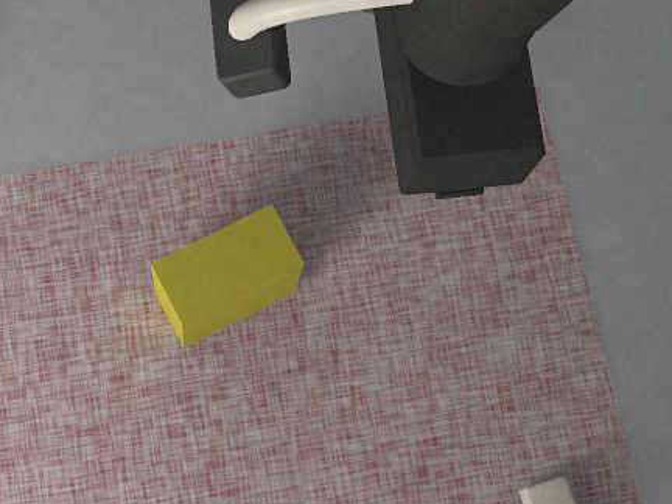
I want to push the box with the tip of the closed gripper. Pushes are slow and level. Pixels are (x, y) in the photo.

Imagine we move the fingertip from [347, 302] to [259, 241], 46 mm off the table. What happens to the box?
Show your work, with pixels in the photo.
In the photo, it goes mostly left.
The center of mass is at [226, 279].
The push's line passes above the center of mass.
Pushing left, above the center of mass, turns it counterclockwise.
Answer: It slides, and turns counterclockwise by about 25° (seen from above).
